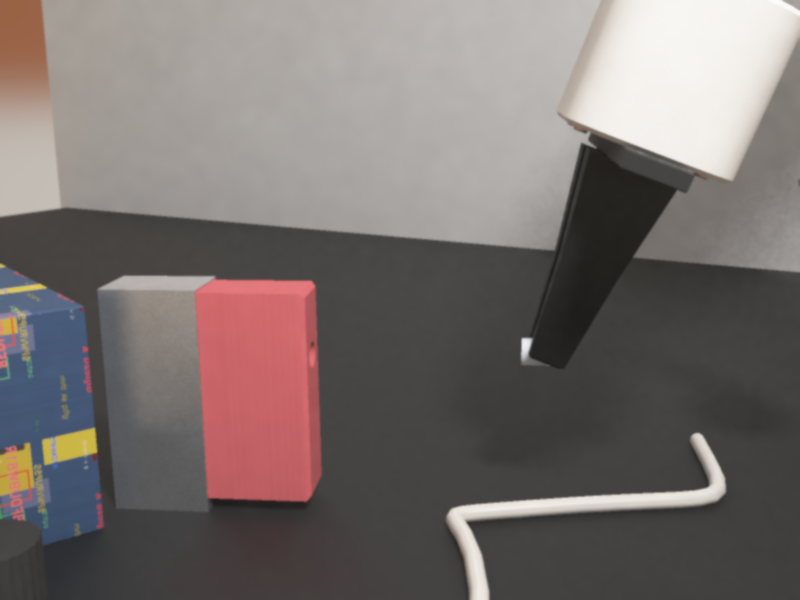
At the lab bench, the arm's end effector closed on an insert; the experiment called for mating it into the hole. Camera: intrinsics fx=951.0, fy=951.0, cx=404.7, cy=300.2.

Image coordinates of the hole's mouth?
(312, 354)

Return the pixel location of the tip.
(521, 351)

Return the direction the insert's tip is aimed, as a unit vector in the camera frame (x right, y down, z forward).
[-0.99, -0.02, 0.12]

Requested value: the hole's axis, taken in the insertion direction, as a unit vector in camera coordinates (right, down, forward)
[-0.99, -0.01, 0.11]

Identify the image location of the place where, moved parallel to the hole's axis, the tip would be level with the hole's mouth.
(314, 347)

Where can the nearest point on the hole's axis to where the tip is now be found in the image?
(521, 358)

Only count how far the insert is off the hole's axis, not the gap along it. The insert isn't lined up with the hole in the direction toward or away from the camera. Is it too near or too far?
Too far

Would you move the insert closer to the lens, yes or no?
Yes

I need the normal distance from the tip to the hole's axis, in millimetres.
4.2
